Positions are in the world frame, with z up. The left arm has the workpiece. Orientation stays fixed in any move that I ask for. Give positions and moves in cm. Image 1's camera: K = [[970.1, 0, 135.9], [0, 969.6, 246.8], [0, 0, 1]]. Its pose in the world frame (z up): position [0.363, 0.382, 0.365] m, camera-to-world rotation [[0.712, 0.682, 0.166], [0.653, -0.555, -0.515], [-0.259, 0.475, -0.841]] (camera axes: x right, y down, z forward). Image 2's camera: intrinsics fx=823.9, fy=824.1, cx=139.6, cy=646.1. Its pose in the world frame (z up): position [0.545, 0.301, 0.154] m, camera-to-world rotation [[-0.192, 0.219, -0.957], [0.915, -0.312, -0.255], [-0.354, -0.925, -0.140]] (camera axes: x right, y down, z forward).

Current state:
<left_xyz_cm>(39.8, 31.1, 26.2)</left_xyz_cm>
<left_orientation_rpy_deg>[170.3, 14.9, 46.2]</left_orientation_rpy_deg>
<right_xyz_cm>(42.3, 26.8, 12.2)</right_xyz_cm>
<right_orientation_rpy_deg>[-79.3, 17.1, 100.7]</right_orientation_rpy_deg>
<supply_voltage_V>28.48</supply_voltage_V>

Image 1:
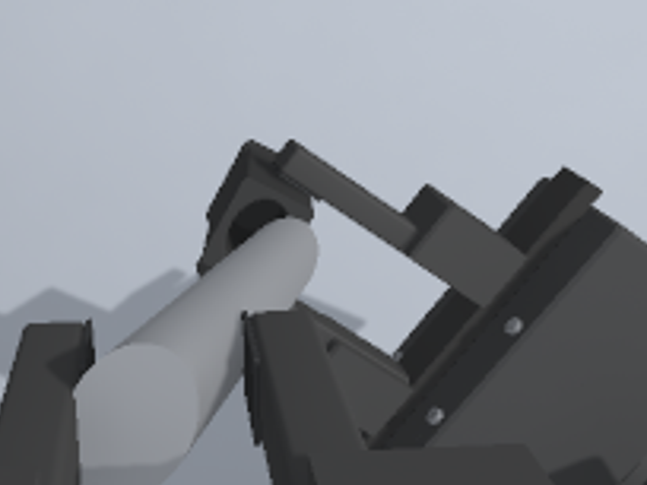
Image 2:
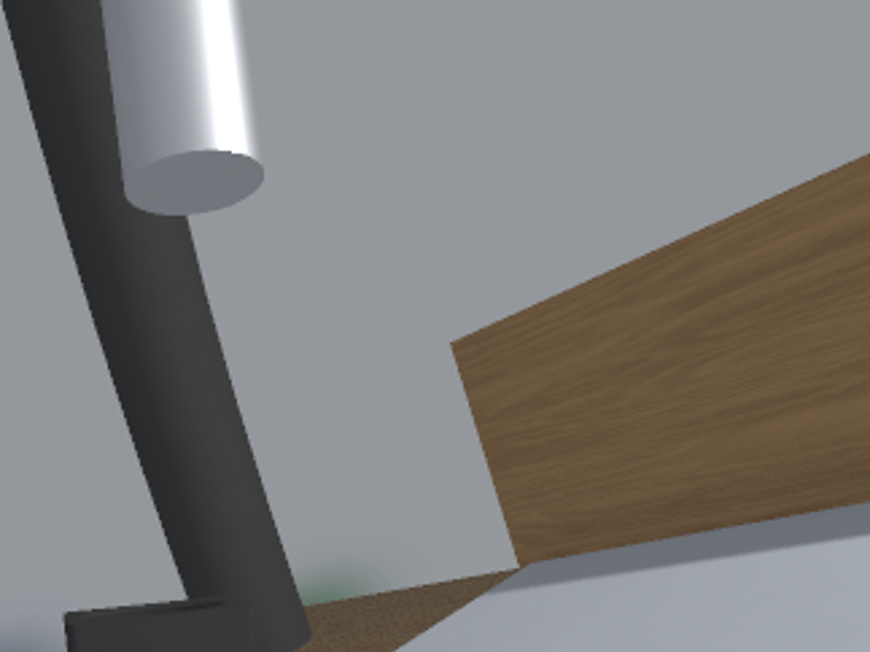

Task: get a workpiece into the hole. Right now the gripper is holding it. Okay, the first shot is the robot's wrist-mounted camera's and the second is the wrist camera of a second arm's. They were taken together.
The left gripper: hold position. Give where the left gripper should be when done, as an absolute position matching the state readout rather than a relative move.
(39.8, 31.1, 26.2)
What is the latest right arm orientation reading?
[-79.3, 17.1, 100.7]
